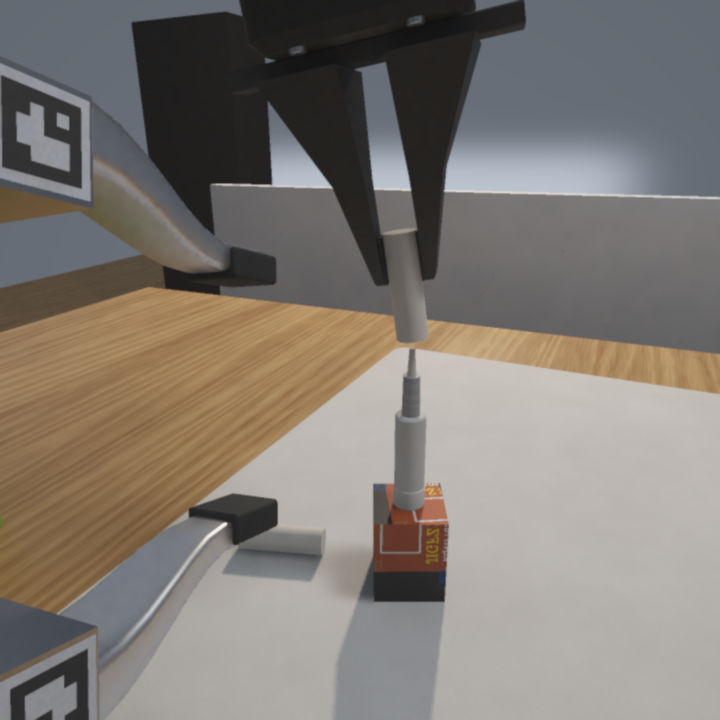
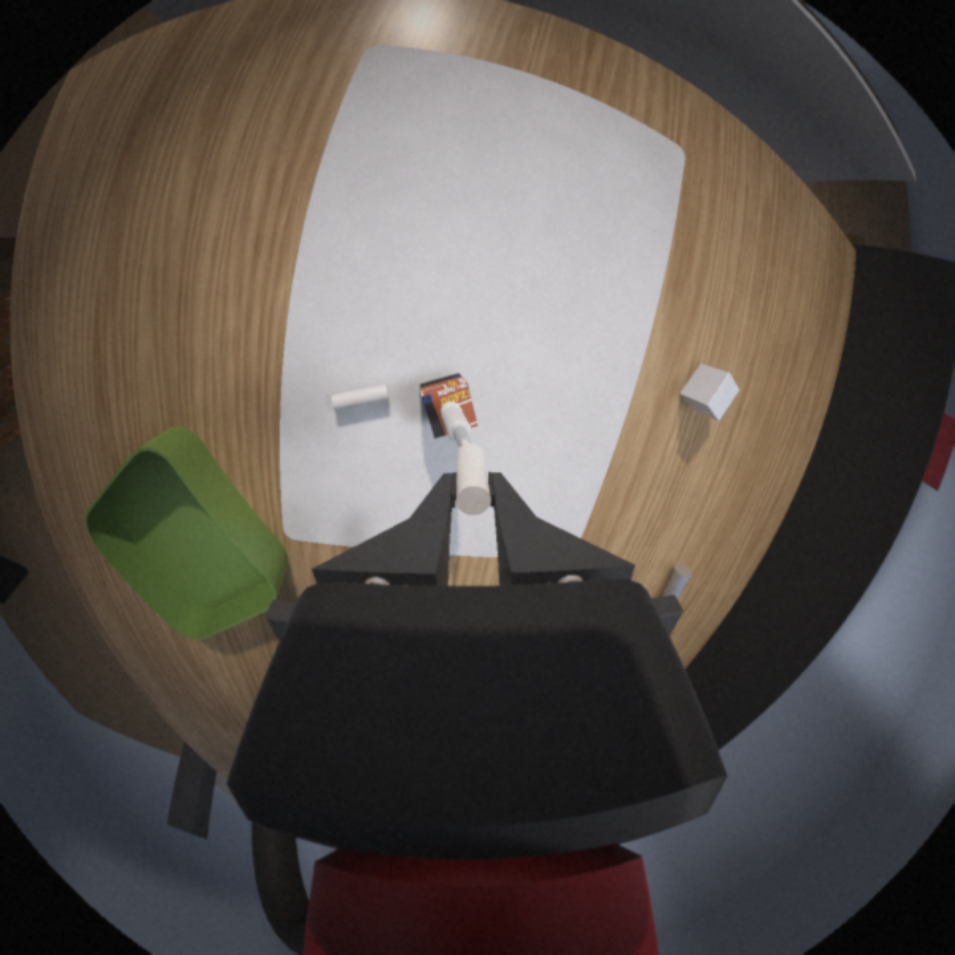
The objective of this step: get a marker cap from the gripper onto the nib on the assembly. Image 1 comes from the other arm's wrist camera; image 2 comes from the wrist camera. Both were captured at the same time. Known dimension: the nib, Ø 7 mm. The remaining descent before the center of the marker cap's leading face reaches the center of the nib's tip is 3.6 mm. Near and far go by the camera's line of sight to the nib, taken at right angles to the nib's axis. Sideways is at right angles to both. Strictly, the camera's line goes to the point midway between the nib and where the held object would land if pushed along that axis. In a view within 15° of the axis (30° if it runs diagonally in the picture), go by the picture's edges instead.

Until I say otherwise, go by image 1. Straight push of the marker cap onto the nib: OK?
Not yet. Swing the marker cap's tail end 8° right, pivoting on its leading end. Then push it straight on.
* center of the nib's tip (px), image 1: (412, 347)
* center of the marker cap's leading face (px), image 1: (412, 338)
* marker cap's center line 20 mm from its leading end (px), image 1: (405, 283)
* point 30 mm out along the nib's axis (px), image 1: (414, 264)
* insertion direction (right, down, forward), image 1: [0.01, 0.94, 0.35]
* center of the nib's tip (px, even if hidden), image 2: (468, 452)
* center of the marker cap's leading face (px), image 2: (470, 455)
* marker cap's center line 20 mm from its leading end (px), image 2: (471, 476)
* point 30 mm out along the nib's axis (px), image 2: (482, 484)
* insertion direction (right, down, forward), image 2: [-0.19, -0.44, 0.88]
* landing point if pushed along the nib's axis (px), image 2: (468, 452)
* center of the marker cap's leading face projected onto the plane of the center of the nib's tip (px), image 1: (412, 348)
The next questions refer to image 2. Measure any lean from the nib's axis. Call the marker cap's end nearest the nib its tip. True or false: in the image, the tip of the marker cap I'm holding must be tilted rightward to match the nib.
False
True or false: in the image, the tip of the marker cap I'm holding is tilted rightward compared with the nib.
True
